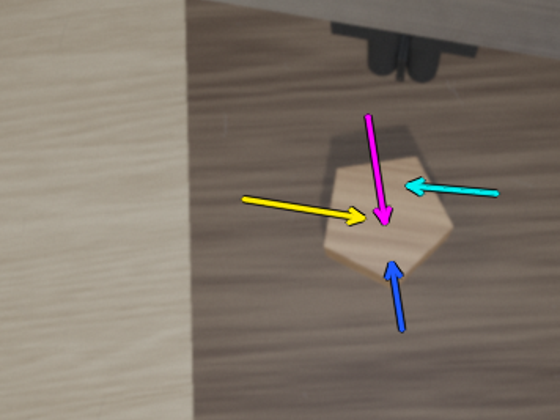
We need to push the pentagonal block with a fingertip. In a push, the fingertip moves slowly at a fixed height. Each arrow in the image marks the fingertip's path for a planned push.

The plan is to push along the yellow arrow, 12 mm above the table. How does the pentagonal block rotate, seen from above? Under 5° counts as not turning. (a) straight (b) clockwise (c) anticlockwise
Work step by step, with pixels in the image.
The push goes from (244, 199) to (362, 218).
In the image, it goes mostly right.
The center of mass is at (384, 221).
The push's line passes through the center of mass.
Pushing right, through the center of mass, slides it with almost no turn.
Answer: a
